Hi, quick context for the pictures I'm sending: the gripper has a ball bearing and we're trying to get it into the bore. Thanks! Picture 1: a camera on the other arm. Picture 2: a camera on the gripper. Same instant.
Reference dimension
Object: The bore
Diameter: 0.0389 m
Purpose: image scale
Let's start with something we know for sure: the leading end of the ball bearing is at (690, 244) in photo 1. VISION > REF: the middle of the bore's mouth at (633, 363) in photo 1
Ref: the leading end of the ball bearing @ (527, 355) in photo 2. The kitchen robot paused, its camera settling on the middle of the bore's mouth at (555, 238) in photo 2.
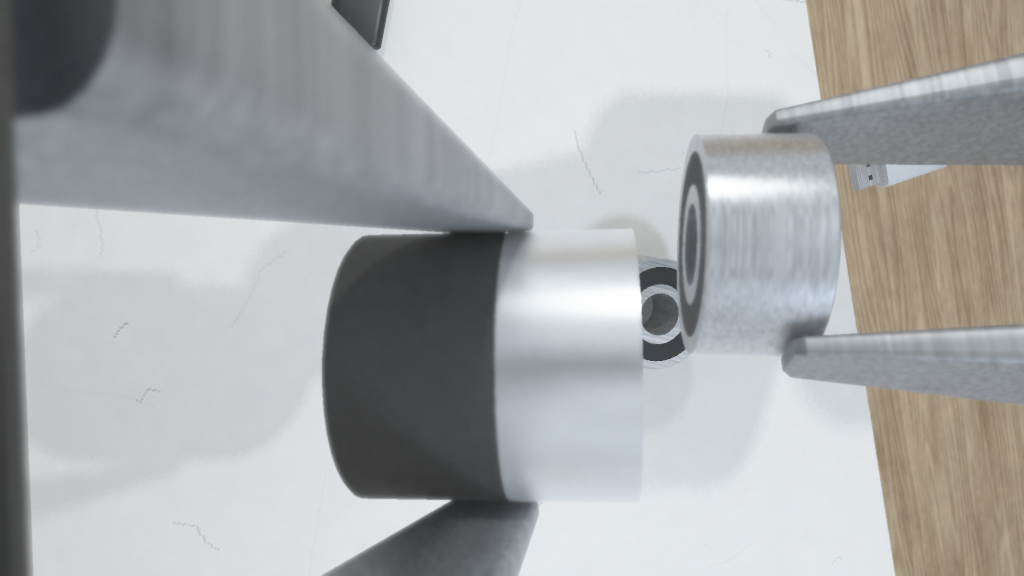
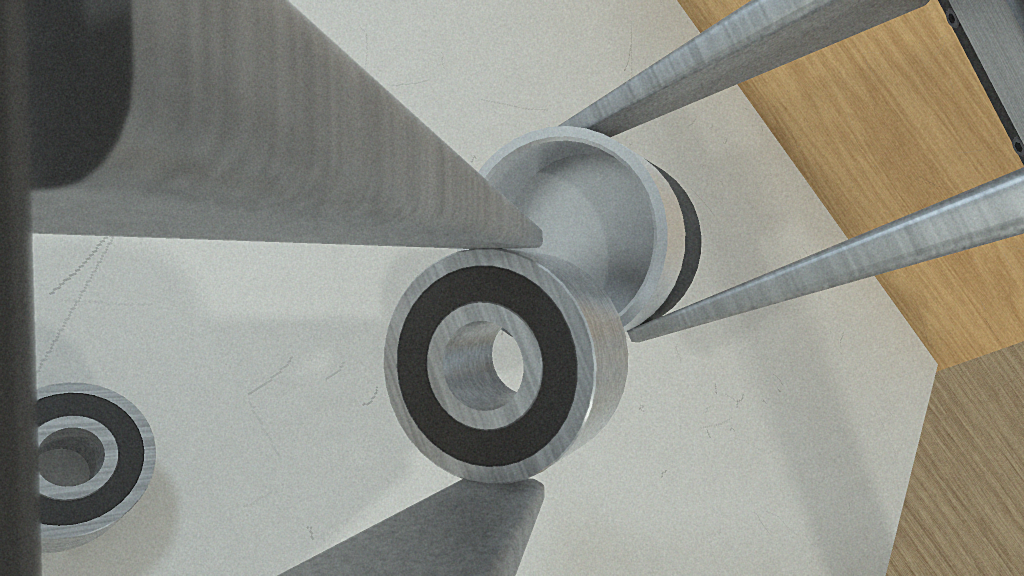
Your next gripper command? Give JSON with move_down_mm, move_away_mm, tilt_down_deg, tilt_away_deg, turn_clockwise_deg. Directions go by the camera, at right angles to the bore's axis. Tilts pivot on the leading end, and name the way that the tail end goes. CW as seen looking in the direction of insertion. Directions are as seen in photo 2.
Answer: {"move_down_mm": -21.8, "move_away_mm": -4.5, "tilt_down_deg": 2, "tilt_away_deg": -1, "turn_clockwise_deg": 0}
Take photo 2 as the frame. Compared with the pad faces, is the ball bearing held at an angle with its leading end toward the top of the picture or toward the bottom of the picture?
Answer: down
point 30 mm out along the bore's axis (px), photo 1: (822, 362)
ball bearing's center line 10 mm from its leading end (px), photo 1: (748, 245)
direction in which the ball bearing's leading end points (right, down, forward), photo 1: [-0.99, -0.02, 0.10]
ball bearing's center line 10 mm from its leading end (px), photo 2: (505, 360)
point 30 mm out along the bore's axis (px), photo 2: (494, 232)
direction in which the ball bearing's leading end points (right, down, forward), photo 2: [0.41, 0.00, 0.91]
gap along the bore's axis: 11.0 mm
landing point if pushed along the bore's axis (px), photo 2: (547, 349)
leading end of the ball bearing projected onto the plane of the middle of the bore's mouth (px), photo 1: (628, 246)
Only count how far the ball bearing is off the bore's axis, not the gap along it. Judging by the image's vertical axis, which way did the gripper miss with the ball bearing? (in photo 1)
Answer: Up
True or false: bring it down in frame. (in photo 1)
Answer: True
